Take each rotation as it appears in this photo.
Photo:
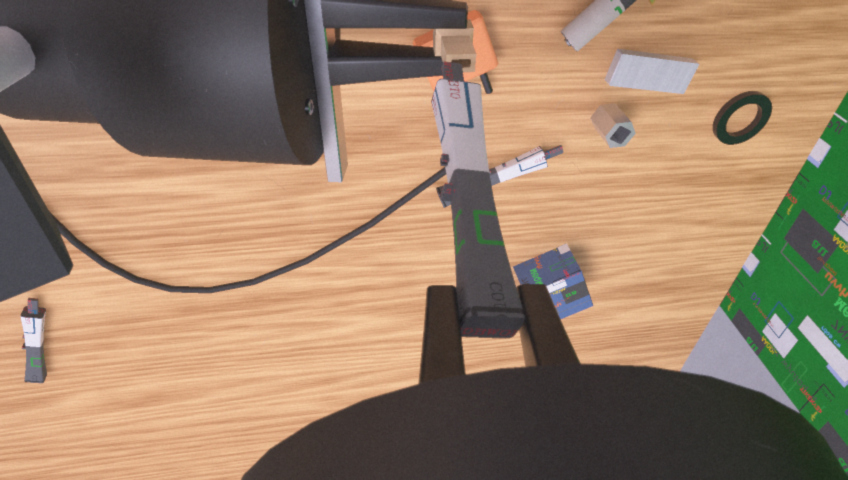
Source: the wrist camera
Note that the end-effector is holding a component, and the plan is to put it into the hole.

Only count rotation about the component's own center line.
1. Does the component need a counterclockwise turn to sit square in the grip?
Yes
